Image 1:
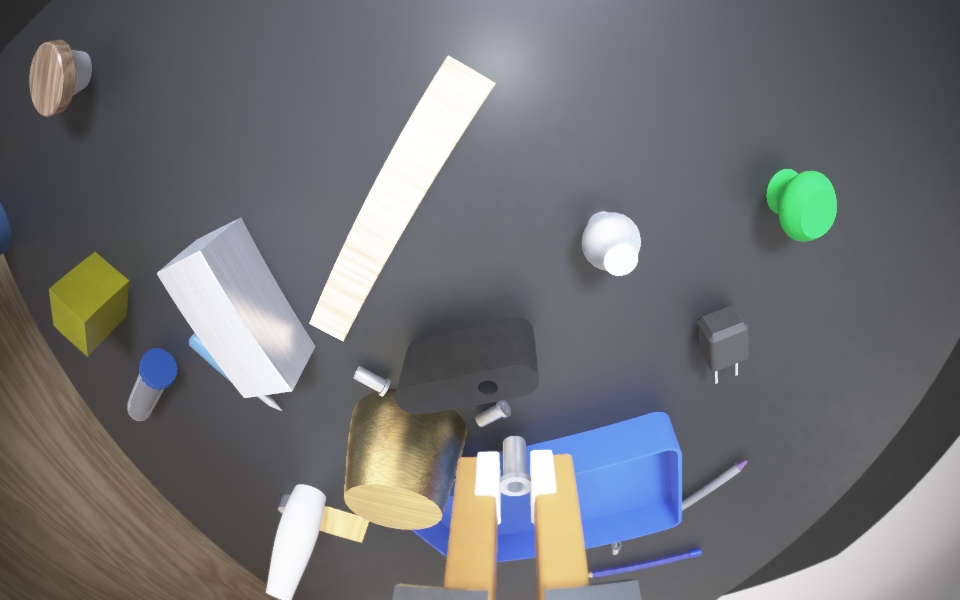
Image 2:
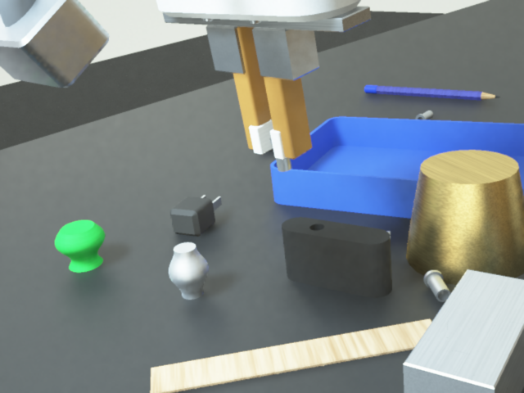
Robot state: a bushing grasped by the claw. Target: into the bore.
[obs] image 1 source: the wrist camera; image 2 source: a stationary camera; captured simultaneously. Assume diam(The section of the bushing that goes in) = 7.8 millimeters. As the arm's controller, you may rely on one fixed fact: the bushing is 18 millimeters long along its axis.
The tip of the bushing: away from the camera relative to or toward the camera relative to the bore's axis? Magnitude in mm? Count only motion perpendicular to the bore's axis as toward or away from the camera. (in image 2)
0.1 mm away
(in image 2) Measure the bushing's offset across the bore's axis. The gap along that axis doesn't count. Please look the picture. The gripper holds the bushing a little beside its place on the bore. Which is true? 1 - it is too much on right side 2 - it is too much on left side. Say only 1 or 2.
2
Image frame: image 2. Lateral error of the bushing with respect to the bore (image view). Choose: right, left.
Left
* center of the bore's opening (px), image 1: [488, 387]
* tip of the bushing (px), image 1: [514, 443]
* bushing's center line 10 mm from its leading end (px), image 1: [514, 466]
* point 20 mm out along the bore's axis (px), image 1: [486, 424]
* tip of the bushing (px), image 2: [284, 168]
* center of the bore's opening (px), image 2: [317, 227]
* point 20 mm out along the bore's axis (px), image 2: [314, 194]
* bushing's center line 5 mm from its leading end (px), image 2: [283, 160]
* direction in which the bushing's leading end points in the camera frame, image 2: [0.17, 0.88, 0.44]
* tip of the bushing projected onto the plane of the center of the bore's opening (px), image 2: [291, 229]
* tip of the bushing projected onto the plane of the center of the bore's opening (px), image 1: [512, 369]
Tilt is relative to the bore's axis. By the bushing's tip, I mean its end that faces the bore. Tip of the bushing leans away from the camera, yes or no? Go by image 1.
Yes
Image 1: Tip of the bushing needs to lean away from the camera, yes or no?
No
